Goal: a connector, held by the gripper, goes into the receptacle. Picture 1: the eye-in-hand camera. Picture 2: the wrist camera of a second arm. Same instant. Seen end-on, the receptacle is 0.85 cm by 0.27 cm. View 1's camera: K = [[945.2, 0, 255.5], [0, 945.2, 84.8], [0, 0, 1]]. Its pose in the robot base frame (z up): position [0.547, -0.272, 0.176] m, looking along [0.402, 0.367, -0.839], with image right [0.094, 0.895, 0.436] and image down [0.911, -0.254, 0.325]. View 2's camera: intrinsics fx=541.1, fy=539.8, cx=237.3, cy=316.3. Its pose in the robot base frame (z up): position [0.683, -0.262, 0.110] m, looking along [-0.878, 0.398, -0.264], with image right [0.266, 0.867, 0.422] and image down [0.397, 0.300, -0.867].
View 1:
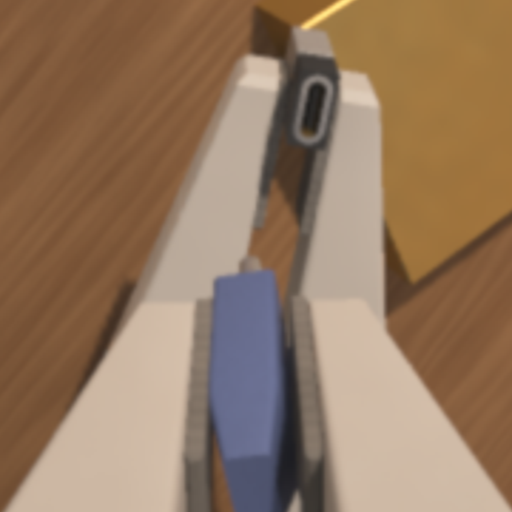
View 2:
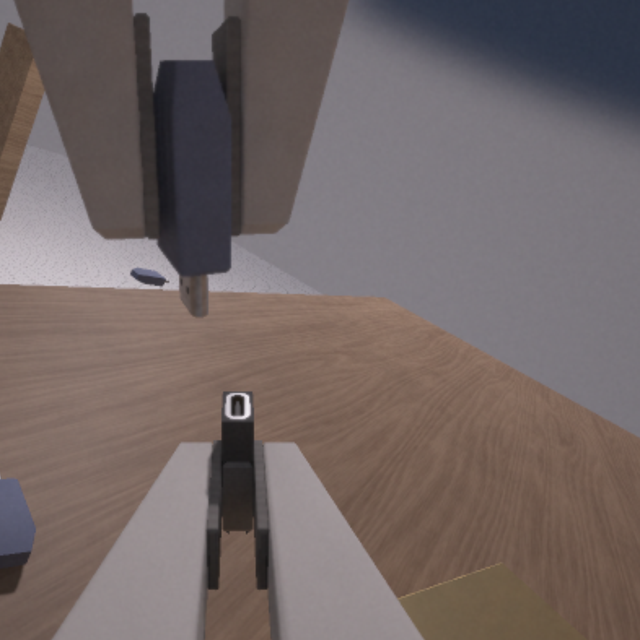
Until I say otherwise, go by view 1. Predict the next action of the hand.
Swing the connector's tail end 6 degrees nearer to the camera, pivoting on its tip. Twist it 20 degrees clockwise, as seen from its tail end. Shift the connector 10.1 mm to the right and 12.5 mm nearer to the camera. Then push it straight in.
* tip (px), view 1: [253, 283]
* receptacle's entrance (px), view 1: [313, 110]
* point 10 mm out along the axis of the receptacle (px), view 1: [319, 136]
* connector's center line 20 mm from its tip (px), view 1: [253, 402]
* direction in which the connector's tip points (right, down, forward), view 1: [0.00, -0.41, 0.91]
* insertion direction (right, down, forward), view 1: [-0.02, -0.31, 0.95]
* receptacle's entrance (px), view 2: [237, 405]
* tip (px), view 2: [193, 306]
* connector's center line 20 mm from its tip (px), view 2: [188, 160]
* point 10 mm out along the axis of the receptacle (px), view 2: [237, 354]
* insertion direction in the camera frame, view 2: [0.00, 0.95, 0.32]
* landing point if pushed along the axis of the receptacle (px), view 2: [197, 451]
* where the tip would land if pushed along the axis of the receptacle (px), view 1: [251, 199]
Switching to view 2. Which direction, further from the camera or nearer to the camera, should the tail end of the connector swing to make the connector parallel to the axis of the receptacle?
further
